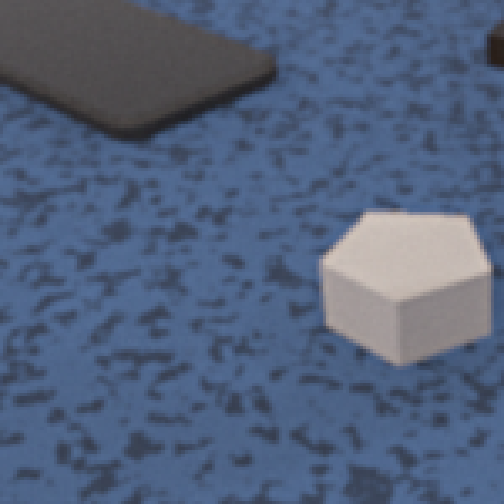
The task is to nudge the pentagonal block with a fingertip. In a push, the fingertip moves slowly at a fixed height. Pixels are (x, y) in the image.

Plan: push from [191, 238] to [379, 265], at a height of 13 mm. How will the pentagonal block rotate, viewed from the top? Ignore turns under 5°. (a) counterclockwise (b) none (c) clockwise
b
